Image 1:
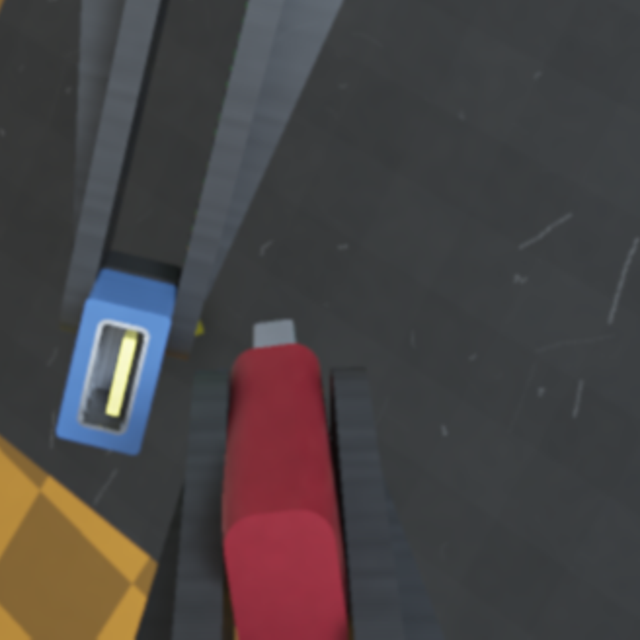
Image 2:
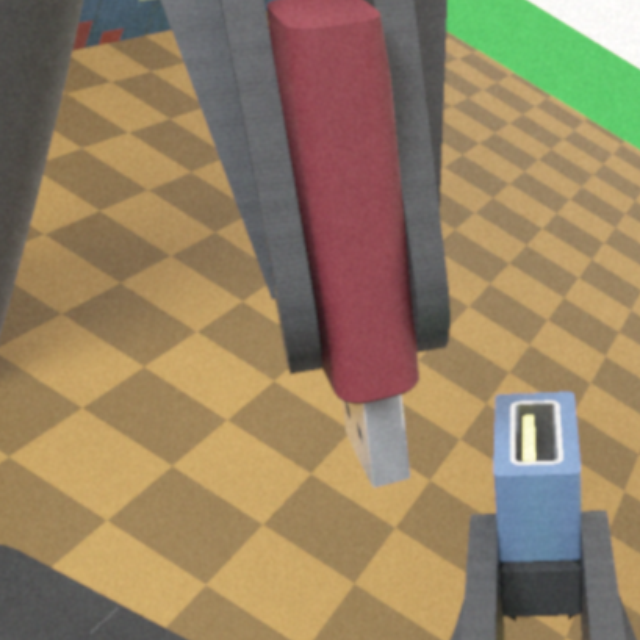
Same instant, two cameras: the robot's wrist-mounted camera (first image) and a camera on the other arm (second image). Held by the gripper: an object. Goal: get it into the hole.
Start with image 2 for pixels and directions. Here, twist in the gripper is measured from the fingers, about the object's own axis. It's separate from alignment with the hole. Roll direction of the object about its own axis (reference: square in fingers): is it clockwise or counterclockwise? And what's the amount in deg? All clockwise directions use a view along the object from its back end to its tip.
6 deg counterclockwise
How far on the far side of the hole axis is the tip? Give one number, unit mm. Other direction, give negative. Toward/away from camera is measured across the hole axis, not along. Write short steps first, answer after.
Image 2: tip at [377, 456], hole at [535, 431]
Image 1: tip at [280, 370], hole at [112, 377]
Let g be the gap along the axis, d the offset away from image 2's camera, and s the offset to the right in image 2
s ≈ -19.2 mm
In image 2 it looks -2.4 mm out along the axis: 0.82 g + 0.56 d + 0.05 s = -2.4
In image 1 it looks -6.5 mm out along the axis: 0.36 g + 0.92 d + 0.14 s = -6.5
Solving: g = 1.5 mm, d = -4.7 mm
Answer: -4.7
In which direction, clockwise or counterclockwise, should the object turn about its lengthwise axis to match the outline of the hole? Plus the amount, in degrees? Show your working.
Across its tip, its midline runs from [359, 461] to [395, 452]
Matched to the hole, that would run from [358, 457] to [396, 456]
So it's rolled about 22° counterclockwise
Answer: 22 deg clockwise
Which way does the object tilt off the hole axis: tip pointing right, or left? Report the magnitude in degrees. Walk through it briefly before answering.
Tip at [377, 456]
50 mm back along its center line: [324, 27]
If it were straight, that would be at [324, 27]
The difference has a component of 0.0 px left
At about 10.61 px/mm, that's 0.0 / 10.61 = 0.0 mm
Its back end leans asin(0.0 / 50) = 0° that way
Answer: 0 deg
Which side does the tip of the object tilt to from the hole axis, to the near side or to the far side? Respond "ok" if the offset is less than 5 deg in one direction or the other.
ok
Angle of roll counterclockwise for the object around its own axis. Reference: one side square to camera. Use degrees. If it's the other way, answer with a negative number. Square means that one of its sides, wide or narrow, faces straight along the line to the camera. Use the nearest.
12
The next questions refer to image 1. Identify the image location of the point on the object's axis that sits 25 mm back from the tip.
[282, 456]
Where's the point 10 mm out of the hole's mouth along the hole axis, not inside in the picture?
[102, 408]
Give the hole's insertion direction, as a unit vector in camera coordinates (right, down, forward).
[0.04, -0.18, 0.98]
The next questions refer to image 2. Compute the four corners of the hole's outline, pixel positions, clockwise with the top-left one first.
[514, 404], [555, 402], [559, 461], [514, 462]
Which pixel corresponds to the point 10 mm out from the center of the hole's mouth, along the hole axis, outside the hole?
[533, 361]
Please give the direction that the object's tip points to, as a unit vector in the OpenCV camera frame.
[0.04, 0.85, 0.52]
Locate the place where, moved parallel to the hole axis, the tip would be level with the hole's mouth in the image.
[378, 466]
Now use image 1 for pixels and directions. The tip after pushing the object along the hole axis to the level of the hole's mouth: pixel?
[280, 365]
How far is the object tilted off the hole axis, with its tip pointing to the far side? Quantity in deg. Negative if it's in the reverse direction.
0
